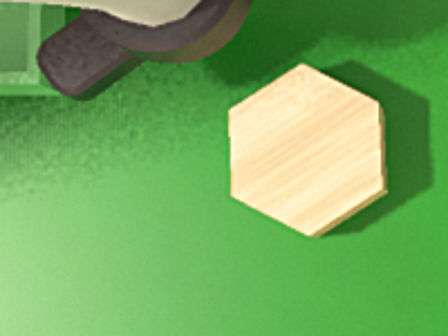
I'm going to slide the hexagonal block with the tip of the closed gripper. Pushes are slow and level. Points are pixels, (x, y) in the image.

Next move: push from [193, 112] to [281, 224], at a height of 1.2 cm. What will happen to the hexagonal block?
It slides, and turns counterclockwise by about 30° (seen from above).

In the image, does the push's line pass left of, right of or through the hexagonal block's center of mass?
Left of it

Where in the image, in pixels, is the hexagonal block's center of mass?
[309, 152]
